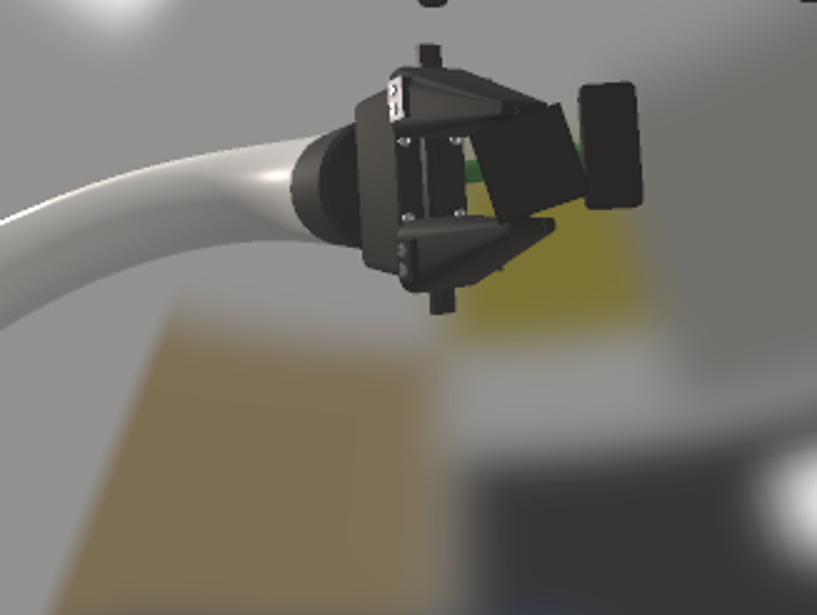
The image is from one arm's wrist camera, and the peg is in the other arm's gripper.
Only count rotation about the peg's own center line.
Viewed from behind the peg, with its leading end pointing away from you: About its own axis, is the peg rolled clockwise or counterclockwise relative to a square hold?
clockwise
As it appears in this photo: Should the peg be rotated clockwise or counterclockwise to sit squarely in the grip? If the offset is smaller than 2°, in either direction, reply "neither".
clockwise
